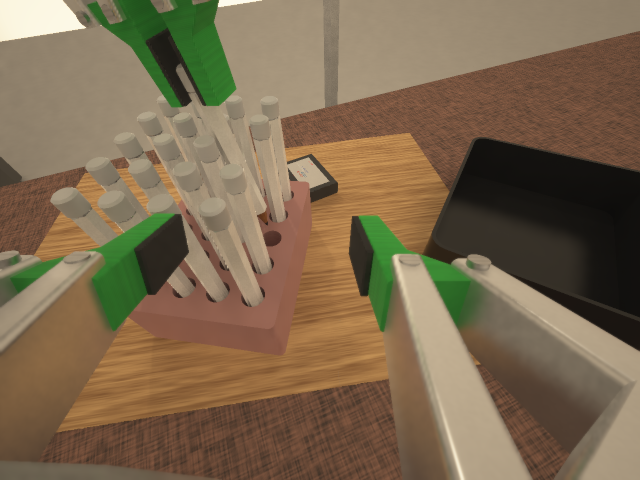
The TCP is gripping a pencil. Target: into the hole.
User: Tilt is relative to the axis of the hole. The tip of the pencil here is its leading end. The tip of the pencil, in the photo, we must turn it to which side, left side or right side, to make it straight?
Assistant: left
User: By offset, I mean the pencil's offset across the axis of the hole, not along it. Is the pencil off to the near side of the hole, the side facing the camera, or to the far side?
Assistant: far
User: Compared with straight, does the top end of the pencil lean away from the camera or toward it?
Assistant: away
